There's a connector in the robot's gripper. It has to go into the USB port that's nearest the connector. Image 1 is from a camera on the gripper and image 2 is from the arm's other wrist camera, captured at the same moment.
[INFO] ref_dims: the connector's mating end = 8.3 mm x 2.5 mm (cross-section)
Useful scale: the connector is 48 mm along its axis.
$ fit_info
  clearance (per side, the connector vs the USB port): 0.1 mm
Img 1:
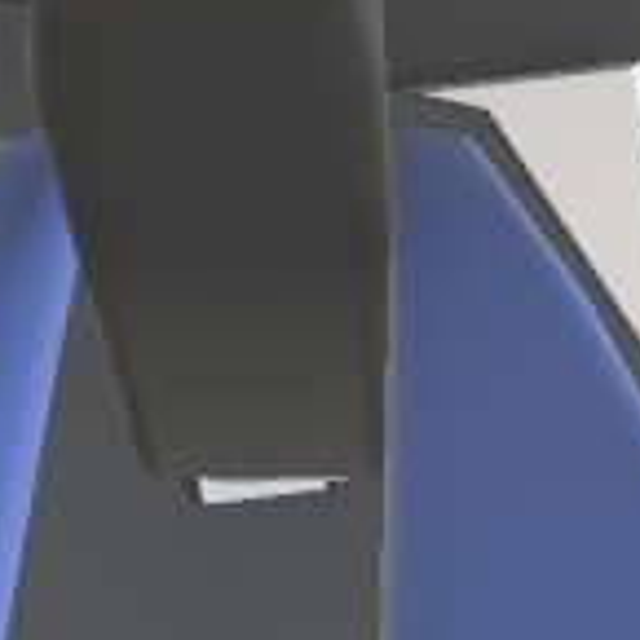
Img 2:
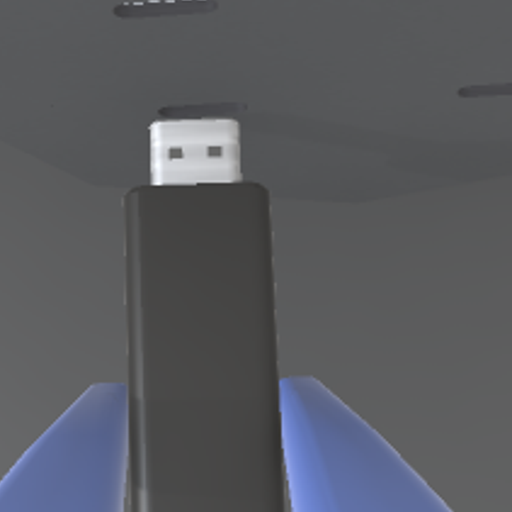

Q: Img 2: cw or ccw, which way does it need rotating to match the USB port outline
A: ccw
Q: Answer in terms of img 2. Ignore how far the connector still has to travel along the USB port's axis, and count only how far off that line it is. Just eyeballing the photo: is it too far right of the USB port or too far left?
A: It's too far left.
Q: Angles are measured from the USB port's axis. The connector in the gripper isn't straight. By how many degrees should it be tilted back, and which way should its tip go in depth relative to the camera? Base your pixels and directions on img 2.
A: 3°, tip away from the camera
